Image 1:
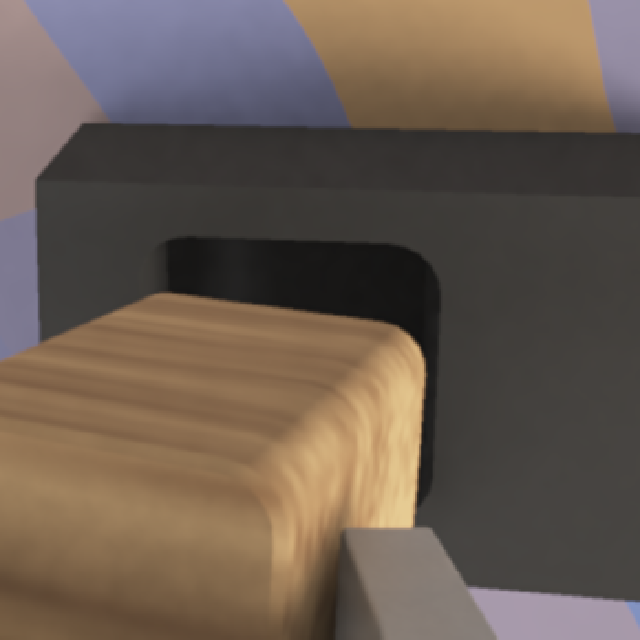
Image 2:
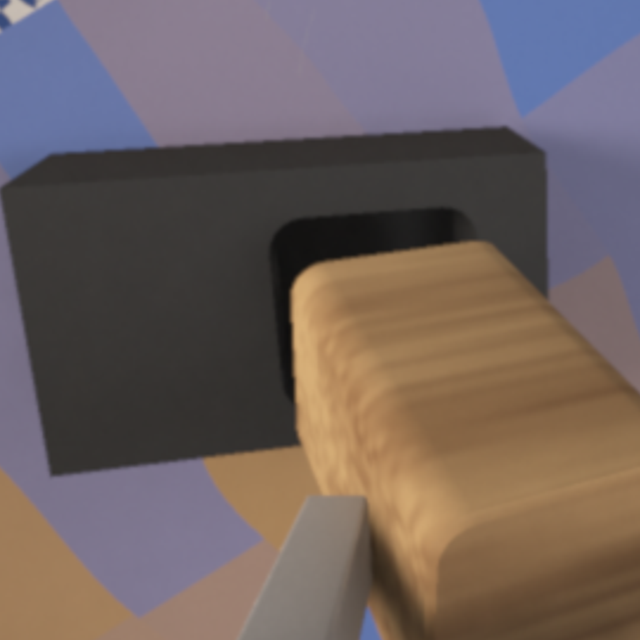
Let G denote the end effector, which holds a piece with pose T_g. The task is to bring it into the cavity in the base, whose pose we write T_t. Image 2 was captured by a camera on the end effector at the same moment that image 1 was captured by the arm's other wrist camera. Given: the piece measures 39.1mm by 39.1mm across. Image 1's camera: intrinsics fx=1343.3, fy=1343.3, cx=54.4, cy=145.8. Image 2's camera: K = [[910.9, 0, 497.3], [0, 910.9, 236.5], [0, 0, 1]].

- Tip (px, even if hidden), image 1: (263, 455)
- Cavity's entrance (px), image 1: (285, 379)
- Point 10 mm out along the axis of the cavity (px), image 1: (282, 408)
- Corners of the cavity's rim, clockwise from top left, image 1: (138, 234), (443, 245), (431, 523), (142, 500)
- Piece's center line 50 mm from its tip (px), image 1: (121, 589)
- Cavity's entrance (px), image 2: (379, 310)
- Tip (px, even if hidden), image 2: (399, 344)
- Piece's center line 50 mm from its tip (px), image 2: (514, 522)
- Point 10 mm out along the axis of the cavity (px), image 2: (383, 327)
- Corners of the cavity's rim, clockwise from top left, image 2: (265, 220), (476, 204), (482, 392), (284, 415)
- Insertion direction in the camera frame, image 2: [-0.21, -0.26, 0.94]
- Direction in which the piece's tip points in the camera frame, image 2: [-0.41, -0.40, 0.82]
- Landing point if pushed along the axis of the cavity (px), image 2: (388, 304)
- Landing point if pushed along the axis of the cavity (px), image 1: (272, 385)
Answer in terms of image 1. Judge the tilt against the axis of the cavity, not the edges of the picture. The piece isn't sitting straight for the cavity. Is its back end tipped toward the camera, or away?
Toward
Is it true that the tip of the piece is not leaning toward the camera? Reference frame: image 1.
Yes
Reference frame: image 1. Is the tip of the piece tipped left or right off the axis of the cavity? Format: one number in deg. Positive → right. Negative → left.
13
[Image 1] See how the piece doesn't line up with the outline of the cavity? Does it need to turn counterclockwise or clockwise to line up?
counterclockwise
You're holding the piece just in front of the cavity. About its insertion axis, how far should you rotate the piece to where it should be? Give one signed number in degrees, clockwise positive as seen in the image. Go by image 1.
-2°
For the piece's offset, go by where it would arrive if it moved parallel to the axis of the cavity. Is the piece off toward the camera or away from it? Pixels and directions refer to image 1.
away
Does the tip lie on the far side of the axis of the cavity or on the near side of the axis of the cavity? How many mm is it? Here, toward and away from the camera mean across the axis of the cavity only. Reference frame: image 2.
Near side, 0.7 mm
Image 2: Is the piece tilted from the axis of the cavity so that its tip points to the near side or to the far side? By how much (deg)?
Near side, 13 degrees
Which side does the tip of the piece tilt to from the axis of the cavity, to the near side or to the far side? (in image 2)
Near side
